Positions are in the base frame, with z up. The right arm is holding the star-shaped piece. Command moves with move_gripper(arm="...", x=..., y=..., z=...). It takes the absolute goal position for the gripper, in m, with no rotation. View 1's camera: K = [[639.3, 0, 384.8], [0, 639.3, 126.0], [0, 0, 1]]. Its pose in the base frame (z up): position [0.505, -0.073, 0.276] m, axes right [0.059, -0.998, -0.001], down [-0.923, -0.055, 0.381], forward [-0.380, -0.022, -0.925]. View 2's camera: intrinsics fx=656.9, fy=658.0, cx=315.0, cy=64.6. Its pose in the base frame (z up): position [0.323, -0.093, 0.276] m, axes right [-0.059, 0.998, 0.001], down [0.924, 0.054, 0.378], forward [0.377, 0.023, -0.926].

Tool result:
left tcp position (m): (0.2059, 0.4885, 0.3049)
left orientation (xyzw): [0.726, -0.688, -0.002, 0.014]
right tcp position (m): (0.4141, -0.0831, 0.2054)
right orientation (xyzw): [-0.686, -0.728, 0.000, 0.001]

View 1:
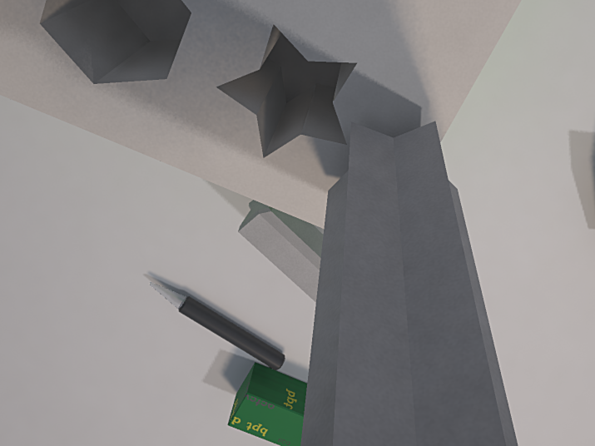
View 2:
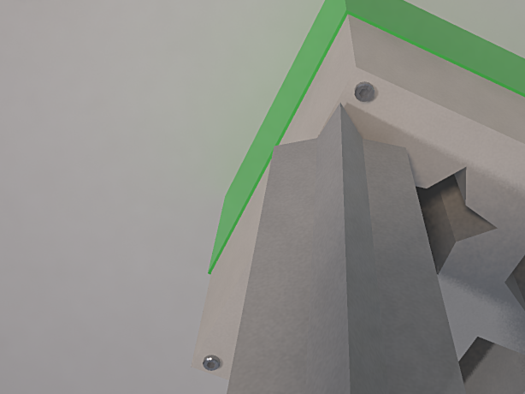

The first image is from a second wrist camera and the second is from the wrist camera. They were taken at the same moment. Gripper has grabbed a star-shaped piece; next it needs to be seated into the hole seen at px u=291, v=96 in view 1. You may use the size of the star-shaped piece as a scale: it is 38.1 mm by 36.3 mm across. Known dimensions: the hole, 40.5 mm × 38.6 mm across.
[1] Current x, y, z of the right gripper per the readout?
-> (0.4141, -0.0831, 0.2054)

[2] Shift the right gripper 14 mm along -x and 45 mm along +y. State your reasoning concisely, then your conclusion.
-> Now at (0.4141, -0.0831, 0.2054)
Move by (-0.0140, 0.0450, 0.0000)
x: 0.4141 - 0.0140 = 0.4001
y: -0.0831 + 0.0450 = -0.0381
z: 0.2054 + 0.0000 = 0.2054
Answer: move_gripper(arm="right", x=0.4001, y=-0.0381, z=0.2054)

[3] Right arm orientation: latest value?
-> [-0.686, -0.728, 0.000, 0.001]

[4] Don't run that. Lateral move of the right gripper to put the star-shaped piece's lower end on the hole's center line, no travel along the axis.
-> move_gripper(arm="right", x=0.4339, y=-0.0531, z=0.2054)
